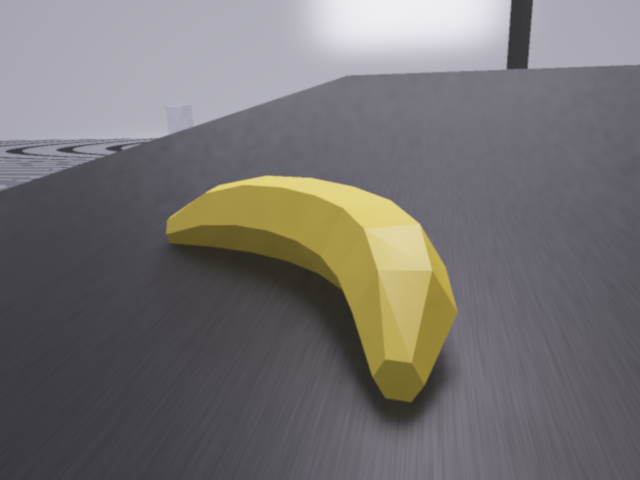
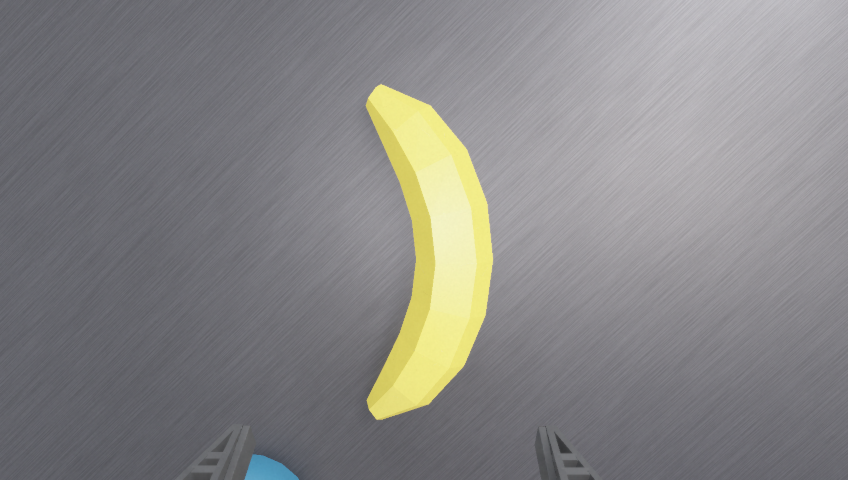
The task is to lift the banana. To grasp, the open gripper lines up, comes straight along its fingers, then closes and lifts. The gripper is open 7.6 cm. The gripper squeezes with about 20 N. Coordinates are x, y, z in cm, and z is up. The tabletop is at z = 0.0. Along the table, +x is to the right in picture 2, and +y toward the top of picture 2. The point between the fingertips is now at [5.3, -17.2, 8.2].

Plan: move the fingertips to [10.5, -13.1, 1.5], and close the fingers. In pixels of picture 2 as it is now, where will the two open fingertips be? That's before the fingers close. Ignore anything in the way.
[440, 254] and [632, 254]

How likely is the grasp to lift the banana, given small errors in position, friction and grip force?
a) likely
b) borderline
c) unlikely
c
